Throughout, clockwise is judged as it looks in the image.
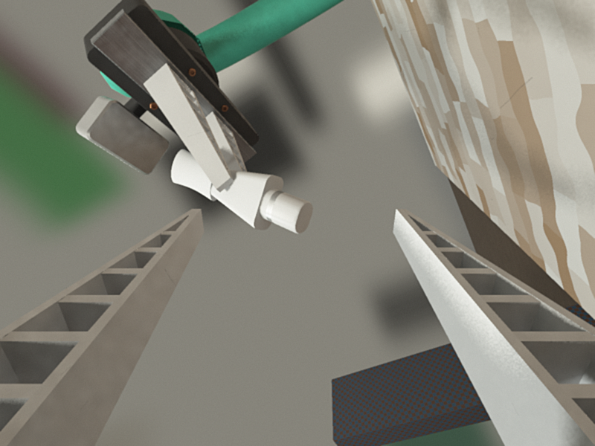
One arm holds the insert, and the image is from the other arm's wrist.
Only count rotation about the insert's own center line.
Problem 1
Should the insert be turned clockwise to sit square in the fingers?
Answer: Yes
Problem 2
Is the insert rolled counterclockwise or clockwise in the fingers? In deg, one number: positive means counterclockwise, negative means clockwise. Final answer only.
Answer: 21
